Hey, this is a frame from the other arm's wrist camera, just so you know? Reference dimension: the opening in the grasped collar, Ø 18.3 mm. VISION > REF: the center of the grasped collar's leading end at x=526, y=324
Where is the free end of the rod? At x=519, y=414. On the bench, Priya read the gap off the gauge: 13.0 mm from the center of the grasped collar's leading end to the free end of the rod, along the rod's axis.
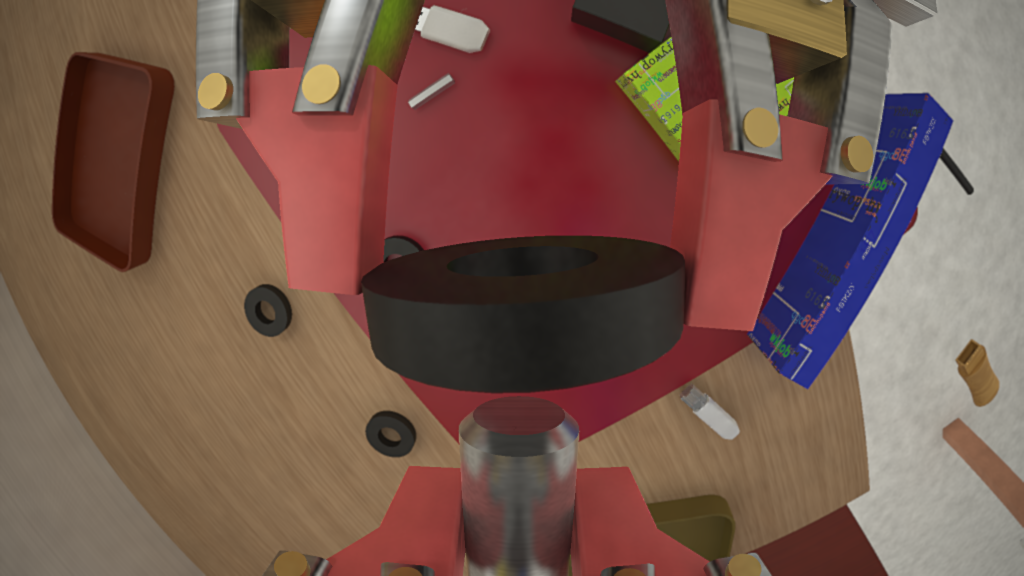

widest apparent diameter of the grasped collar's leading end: 310 px
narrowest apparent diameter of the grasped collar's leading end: 106 px
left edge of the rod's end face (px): x=473, y=413
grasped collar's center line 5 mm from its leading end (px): x=524, y=285
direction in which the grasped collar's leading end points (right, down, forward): [0.07, 0.97, 0.24]
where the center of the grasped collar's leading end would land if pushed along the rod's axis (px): x=525, y=418
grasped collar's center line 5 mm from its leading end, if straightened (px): x=526, y=284
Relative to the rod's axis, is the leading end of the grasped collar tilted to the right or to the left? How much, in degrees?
right, 4 deg
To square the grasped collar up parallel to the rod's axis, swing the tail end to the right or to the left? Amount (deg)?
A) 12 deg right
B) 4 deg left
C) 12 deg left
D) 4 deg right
D
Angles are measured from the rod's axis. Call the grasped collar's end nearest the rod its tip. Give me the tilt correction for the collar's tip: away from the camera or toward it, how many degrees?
Toward the camera, 4°
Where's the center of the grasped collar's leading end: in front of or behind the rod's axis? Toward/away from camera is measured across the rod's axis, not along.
in front
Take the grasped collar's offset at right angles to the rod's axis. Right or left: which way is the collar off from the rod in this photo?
It's off to the right.
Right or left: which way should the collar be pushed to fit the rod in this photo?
It should be pushed to the left.
